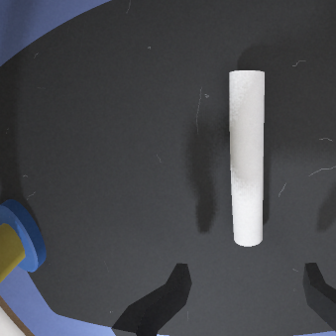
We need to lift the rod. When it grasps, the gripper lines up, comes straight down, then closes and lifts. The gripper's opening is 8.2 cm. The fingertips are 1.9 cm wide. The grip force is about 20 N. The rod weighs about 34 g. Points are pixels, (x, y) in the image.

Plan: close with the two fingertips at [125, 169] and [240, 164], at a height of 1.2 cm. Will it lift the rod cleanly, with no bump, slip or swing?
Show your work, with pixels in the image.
Way in: a finger hits the rod at [245, 151].
Answer: No
